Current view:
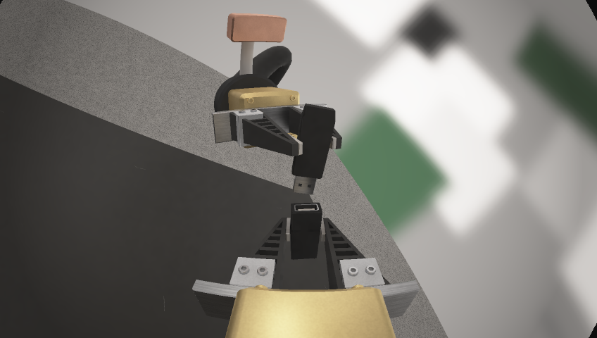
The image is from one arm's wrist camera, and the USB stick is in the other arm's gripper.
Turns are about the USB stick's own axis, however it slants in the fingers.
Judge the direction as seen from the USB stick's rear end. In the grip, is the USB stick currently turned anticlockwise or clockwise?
clockwise
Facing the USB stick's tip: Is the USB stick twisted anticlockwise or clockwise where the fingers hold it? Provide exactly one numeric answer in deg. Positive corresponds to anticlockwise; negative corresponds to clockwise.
24
